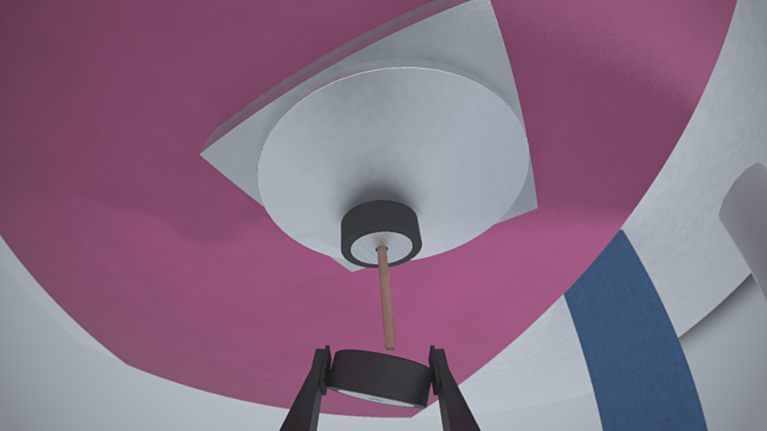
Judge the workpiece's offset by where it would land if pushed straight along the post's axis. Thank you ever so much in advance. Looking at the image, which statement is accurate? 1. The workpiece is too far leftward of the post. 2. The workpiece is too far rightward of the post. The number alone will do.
1
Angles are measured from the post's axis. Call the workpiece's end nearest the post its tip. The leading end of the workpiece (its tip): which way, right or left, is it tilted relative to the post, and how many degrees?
Right, 16°
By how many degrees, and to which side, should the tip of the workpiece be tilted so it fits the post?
16° to the left
